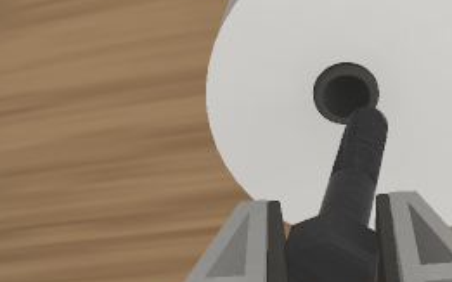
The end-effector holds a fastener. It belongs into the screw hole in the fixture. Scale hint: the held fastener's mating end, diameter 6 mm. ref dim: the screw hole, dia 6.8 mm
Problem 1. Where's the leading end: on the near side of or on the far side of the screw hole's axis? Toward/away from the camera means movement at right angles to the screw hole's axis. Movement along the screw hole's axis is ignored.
far side
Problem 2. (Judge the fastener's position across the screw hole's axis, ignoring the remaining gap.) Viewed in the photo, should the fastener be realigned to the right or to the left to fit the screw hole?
Left
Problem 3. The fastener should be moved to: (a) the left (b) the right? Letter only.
a
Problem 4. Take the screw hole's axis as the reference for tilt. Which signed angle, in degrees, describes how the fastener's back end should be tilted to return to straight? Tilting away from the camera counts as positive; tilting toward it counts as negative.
+2°
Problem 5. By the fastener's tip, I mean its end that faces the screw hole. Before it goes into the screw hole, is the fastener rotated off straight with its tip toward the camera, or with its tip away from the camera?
It's rotated with its tip away from the camera.
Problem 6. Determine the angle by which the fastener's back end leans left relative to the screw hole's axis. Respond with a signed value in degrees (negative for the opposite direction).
11
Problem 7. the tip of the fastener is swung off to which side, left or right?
right
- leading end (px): (368, 124)
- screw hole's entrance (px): (346, 96)
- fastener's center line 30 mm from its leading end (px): (334, 254)
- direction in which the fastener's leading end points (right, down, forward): [0.18, -0.57, 0.80]
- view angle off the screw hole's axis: 26°
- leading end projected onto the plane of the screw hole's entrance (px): (366, 117)
